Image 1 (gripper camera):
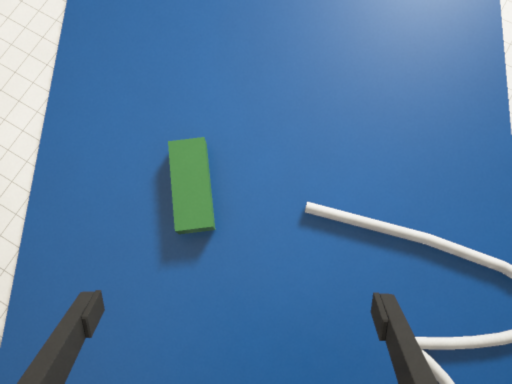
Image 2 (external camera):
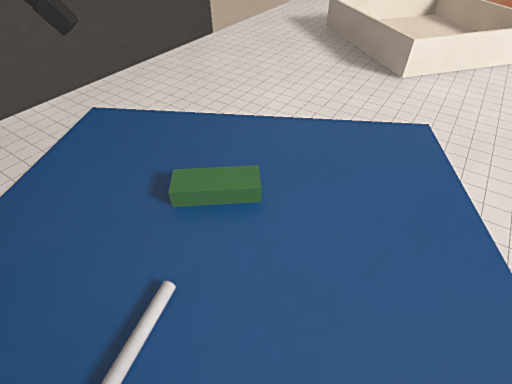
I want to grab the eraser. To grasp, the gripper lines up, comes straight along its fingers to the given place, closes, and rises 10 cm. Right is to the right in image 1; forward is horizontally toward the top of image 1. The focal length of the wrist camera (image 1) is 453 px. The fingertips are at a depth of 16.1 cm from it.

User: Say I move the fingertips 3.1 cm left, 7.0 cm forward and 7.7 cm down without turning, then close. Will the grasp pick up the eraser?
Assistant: Yes

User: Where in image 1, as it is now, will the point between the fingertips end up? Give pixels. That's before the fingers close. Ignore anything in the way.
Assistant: (191, 175)

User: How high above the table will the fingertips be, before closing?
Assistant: 0.8 cm

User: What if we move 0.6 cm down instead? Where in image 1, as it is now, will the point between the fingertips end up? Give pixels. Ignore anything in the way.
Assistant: (237, 301)

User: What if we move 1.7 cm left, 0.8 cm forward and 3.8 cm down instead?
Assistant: (203, 284)
